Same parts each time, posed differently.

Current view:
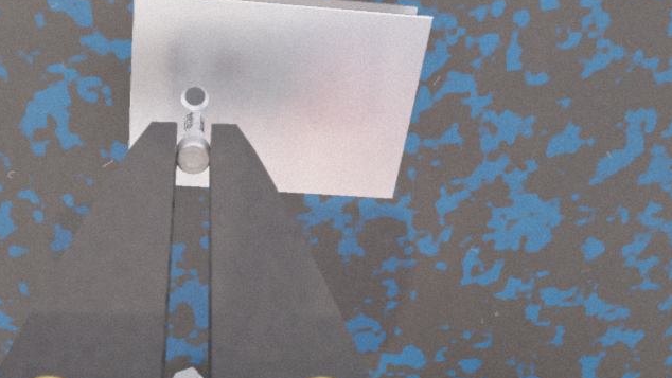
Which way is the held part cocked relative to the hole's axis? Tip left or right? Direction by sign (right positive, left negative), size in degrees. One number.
0.0
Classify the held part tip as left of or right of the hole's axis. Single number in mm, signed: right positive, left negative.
0
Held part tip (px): (194, 119)
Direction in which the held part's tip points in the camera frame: [-0.04, -0.38, 0.92]

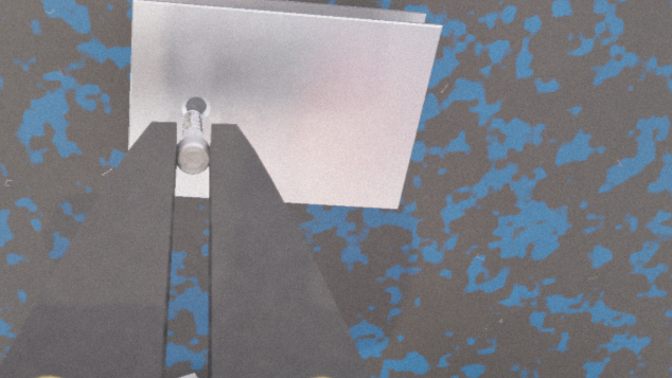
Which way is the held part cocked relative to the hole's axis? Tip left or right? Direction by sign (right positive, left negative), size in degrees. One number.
-1.3
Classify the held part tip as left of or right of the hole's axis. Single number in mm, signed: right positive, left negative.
-1
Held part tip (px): (192, 118)
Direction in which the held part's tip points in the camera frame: [-0.07, -0.39, 0.92]

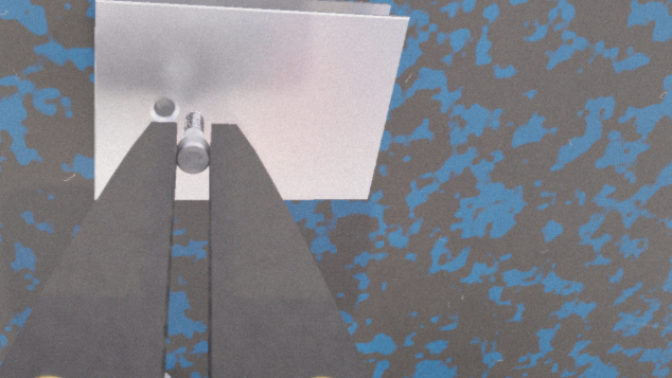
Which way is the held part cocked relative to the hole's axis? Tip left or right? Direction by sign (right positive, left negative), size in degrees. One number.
5.7
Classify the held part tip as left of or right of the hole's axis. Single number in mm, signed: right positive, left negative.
7
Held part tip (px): (194, 119)
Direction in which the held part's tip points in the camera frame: [-0.04, -0.38, 0.92]

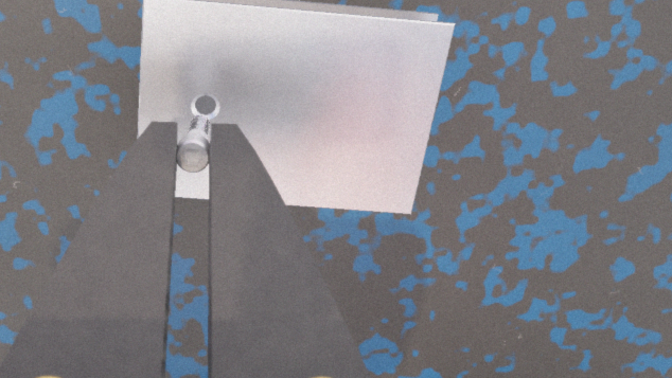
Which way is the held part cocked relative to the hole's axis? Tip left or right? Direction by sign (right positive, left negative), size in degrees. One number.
3.2
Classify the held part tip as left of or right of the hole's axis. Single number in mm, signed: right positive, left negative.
-1
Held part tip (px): (200, 123)
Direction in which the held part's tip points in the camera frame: [0.03, -0.31, 0.95]

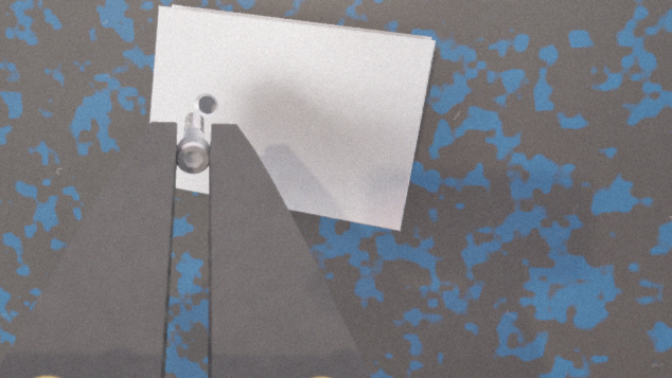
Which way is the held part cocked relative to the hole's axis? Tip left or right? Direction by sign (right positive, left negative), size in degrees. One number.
-15.8
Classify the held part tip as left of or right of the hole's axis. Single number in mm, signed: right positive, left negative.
5
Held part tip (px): (194, 119)
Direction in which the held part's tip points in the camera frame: [-0.04, -0.38, 0.92]
